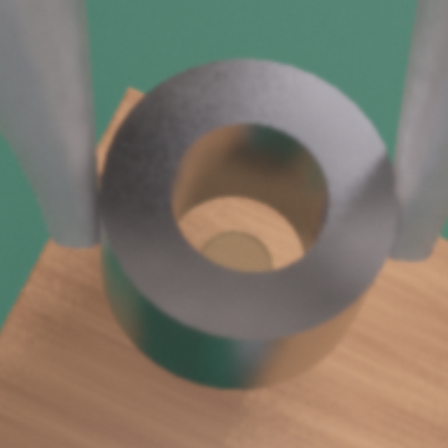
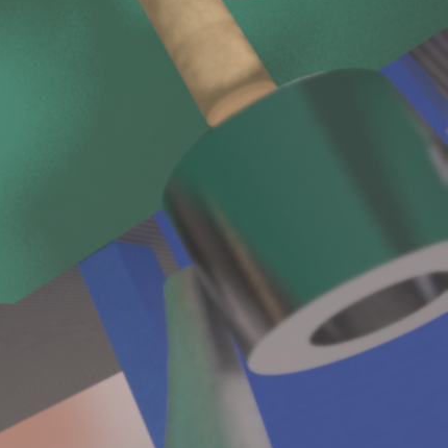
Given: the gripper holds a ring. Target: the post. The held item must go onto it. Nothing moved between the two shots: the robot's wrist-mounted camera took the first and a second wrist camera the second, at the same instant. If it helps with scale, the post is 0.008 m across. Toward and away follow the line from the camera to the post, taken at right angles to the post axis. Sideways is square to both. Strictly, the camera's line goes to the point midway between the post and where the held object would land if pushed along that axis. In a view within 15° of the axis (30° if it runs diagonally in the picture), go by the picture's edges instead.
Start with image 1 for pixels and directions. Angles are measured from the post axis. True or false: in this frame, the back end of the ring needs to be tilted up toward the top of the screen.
False
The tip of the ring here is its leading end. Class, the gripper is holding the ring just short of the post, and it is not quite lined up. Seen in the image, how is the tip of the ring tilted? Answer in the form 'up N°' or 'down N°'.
down 6°
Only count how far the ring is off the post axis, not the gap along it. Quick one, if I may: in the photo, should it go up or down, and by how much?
Up, 1 mm
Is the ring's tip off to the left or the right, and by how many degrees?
The left, 4°
